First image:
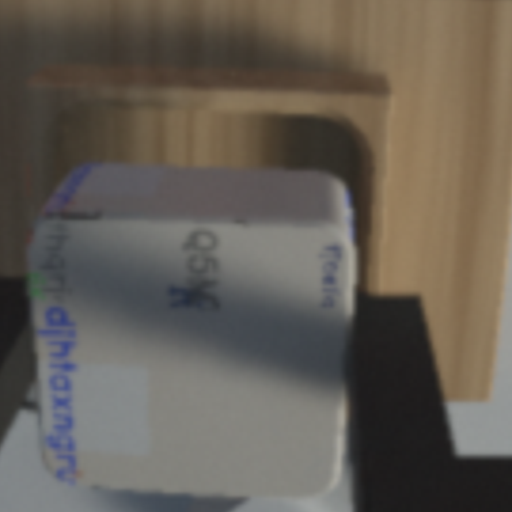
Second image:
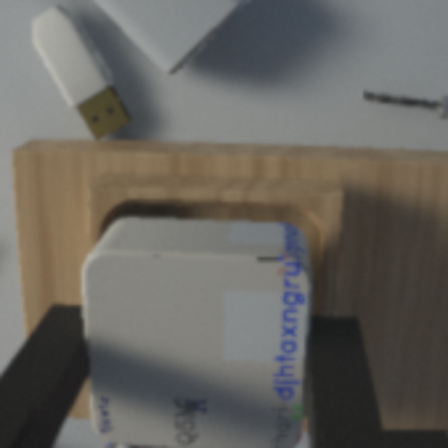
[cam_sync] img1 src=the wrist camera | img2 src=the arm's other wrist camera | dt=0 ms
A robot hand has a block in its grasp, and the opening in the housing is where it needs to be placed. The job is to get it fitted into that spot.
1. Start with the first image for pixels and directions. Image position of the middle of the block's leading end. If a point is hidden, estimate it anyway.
[203, 298]
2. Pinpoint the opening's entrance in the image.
[204, 261]
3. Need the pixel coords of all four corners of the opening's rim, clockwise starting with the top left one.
[49, 108], [365, 118], [348, 400], [62, 385]
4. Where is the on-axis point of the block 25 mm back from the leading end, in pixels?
[187, 366]
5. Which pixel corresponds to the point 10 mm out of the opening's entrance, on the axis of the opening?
[198, 283]
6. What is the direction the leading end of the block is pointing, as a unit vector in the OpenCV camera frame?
[0.07, -0.27, 0.96]
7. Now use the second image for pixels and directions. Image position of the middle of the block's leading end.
[206, 313]
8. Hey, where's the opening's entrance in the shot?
[212, 310]
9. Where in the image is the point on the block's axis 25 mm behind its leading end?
[194, 359]
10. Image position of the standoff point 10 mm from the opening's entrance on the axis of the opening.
[208, 326]
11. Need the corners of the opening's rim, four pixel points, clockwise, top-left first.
[104, 204], [324, 211], [312, 405], [113, 395]
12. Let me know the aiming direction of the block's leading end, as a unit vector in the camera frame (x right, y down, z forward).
[0.07, -0.27, 0.96]
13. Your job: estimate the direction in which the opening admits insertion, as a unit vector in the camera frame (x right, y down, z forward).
[0.07, -0.27, 0.96]
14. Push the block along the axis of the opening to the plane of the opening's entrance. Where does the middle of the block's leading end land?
[209, 299]
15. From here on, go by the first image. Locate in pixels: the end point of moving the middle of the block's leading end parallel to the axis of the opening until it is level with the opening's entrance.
[208, 278]
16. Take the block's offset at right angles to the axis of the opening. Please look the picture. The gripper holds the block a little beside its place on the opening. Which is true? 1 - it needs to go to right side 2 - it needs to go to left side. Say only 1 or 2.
2
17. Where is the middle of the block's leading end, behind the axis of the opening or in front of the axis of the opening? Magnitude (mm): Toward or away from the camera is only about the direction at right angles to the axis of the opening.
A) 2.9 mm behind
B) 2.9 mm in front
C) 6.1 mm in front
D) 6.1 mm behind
A
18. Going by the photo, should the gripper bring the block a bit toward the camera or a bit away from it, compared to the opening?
A bit toward the camera, 2.9 mm.
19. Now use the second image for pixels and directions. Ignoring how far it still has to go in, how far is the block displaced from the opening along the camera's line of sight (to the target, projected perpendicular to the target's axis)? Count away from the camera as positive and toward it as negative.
-3.0 mm
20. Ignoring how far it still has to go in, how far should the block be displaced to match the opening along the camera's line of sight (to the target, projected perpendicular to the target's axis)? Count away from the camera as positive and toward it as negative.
+3.0 mm
